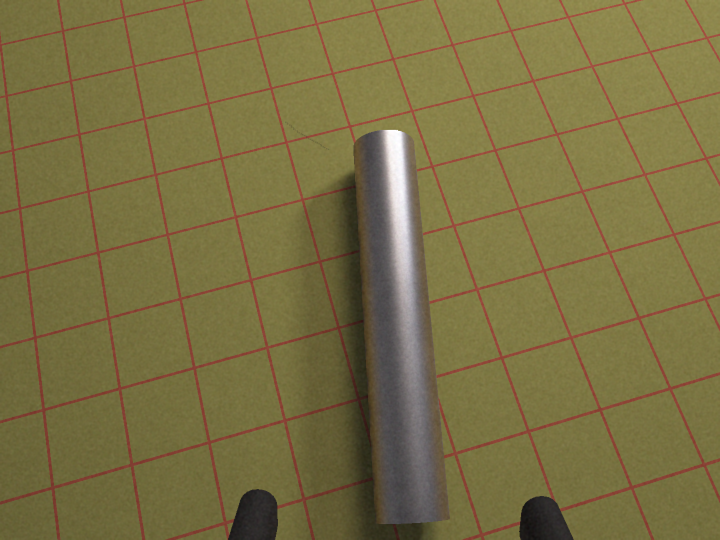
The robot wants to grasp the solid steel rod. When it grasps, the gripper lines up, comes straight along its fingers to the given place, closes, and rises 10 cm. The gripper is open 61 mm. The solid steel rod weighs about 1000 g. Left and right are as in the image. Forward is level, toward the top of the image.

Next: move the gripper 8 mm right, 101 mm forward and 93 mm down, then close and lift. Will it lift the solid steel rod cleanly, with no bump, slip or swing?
No
